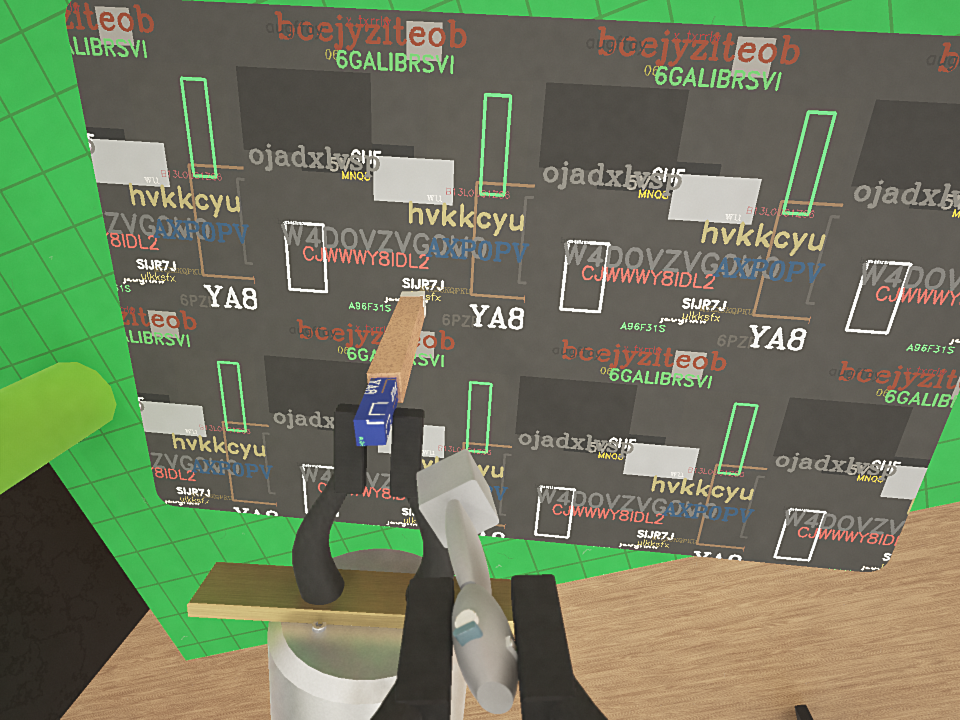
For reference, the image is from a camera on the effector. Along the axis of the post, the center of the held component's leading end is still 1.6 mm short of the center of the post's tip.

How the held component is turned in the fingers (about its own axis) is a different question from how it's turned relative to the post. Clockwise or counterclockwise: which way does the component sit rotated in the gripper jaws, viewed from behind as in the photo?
Counterclockwise
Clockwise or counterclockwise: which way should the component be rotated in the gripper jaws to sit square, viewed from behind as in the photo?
Clockwise
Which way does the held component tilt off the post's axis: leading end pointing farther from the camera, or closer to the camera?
farther
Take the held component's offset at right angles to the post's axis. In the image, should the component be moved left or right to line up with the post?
Left
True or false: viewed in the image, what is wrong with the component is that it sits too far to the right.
True
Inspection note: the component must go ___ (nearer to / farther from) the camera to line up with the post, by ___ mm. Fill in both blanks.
Nearer to, 11.0 mm
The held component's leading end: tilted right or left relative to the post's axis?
left
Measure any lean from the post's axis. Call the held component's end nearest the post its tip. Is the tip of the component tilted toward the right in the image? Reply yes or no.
no
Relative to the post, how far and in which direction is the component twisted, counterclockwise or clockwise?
It's twisted 24° counterclockwise.
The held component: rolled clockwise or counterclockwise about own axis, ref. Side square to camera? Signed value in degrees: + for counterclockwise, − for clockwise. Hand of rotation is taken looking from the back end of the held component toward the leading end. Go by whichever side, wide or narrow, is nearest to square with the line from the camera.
17
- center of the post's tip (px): (369, 432)
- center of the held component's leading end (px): (453, 481)
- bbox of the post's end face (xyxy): [353, 419, 386, 445]
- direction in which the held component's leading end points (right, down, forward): [-0.16, -0.37, 0.92]
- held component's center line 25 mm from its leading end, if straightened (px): (450, 537)
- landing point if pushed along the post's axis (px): (453, 478)
